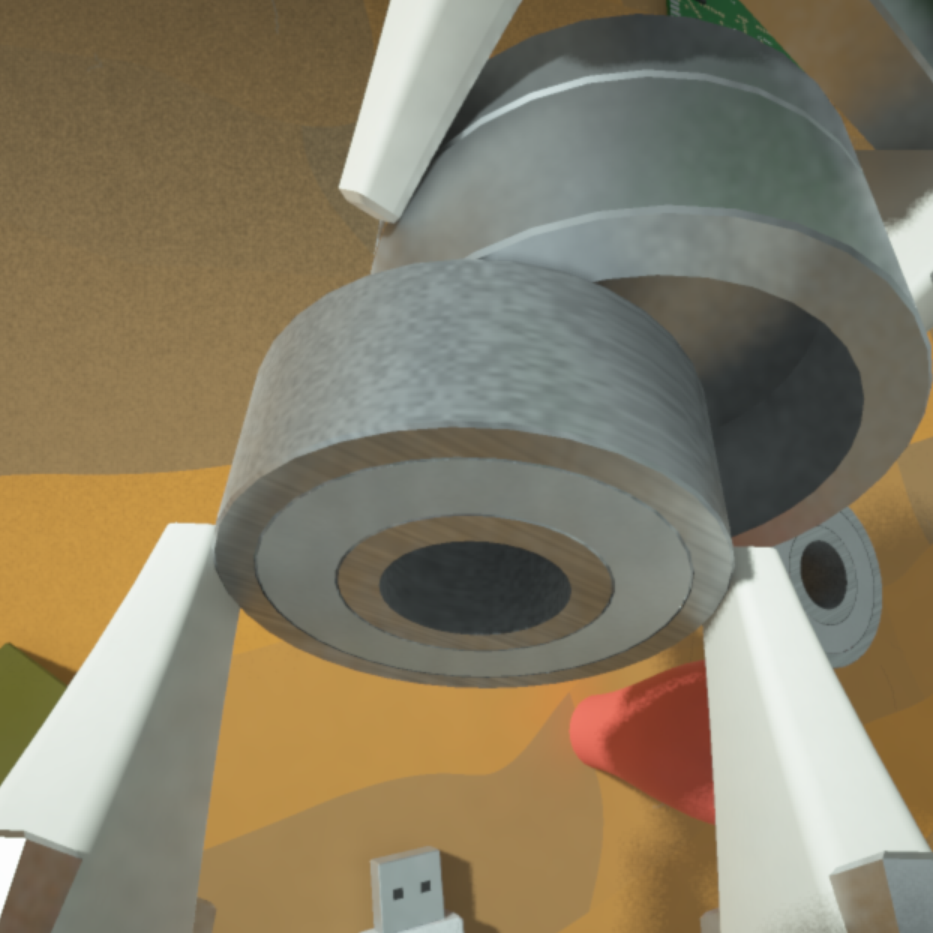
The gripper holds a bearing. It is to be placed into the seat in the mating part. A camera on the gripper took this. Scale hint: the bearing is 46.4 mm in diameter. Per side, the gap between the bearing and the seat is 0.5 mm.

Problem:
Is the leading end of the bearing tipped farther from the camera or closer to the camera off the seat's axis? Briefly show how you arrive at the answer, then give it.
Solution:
If it were straight, the bearing would be seen about 52° from end-on
It's seen about 50° from end-on
Its rear end leans 52 - 50 = 2° closer to the camera, so its leading end points farther from the camera
So: farther
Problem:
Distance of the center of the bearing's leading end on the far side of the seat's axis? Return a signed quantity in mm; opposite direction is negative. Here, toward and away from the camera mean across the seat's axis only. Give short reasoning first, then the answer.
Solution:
Leading end at (481, 445), seat at (628, 451)
Gap along the axis ≈ 1.1 mm
Pushed straight in, it lands at (481, 437)
Its miss has a component of 17.6 px closer to the camera
Scale that way ≈ 5.75 px/mm
Offset = 17.6 / 5.75 = 3.1 mm
So: -3.1
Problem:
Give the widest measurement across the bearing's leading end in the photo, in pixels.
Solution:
453 px
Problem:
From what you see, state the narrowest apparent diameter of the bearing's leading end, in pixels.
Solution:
300 px
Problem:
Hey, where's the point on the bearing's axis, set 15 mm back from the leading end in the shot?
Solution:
(476, 568)
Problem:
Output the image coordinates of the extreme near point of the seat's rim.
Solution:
(647, 275)
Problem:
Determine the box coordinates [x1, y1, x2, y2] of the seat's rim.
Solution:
[410, 275, 861, 558]
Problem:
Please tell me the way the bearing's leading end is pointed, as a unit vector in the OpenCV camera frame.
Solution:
[0.01, -0.82, 0.57]
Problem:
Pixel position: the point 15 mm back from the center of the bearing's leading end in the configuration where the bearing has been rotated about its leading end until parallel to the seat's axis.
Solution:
(476, 571)
